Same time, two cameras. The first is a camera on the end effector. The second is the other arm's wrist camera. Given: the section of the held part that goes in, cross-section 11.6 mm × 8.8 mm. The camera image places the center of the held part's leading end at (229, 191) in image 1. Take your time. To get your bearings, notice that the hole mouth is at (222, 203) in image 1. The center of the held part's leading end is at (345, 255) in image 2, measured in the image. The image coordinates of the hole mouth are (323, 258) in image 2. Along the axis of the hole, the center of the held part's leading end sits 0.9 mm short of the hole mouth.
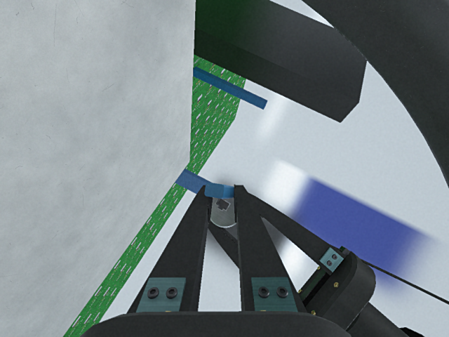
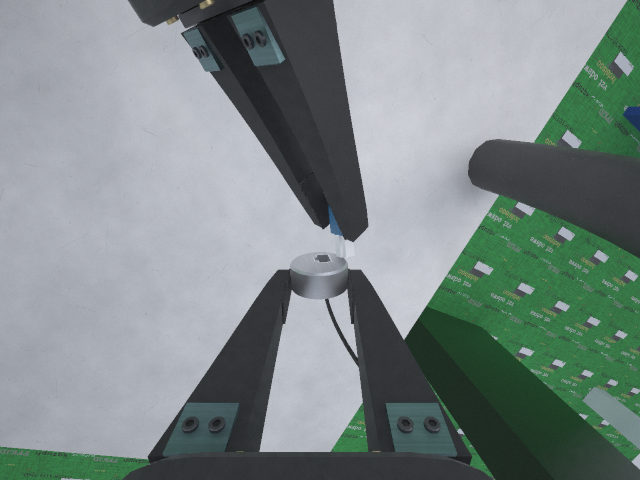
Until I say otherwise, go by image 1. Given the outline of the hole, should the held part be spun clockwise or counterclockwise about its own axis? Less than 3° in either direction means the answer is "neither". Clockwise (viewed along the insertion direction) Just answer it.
clockwise
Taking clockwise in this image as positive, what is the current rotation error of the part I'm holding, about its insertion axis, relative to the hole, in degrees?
-21°
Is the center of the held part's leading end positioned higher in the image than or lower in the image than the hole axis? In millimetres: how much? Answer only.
12.5 mm higher
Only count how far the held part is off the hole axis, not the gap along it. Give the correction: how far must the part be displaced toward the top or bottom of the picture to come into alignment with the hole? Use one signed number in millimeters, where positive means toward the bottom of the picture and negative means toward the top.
+12.5 mm
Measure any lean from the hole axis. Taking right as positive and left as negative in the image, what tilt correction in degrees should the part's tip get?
-7°
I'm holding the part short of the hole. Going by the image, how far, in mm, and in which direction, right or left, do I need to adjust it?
7.5 mm, left
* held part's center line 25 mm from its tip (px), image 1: (223, 191)
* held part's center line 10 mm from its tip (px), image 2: (344, 240)
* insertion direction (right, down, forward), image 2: [0.01, 0.94, 0.33]
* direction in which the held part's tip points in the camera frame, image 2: [0.10, 0.97, 0.24]
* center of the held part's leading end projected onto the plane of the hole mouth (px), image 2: (345, 256)
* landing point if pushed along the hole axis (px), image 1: (229, 191)
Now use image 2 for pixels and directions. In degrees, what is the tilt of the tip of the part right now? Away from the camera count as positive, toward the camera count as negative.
-5°
